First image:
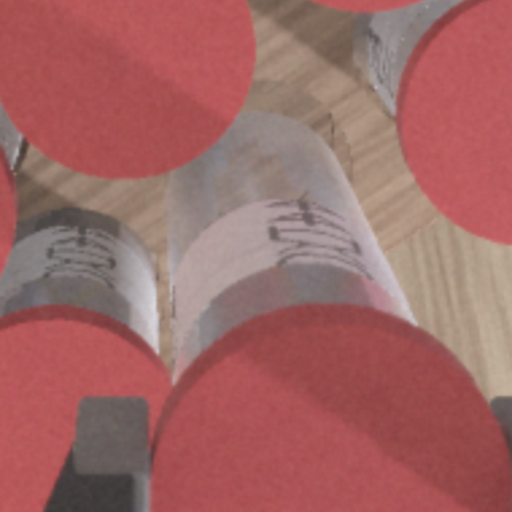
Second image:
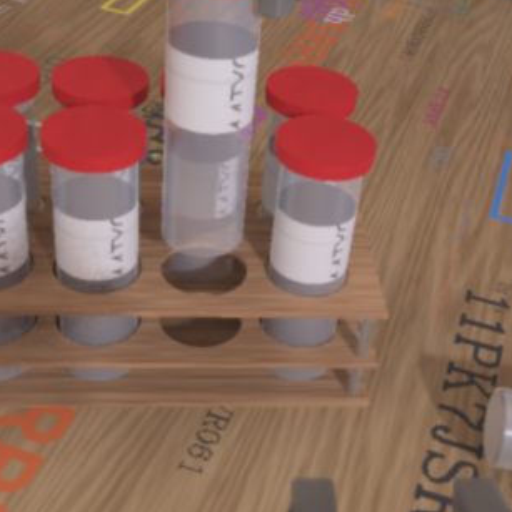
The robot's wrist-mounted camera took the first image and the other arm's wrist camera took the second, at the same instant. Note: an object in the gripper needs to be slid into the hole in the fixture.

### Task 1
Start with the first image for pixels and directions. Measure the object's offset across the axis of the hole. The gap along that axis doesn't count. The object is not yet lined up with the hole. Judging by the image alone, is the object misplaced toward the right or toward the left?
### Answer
Toward the left
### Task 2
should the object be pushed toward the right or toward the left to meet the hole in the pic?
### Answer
toward the right
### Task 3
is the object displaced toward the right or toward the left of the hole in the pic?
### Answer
toward the left
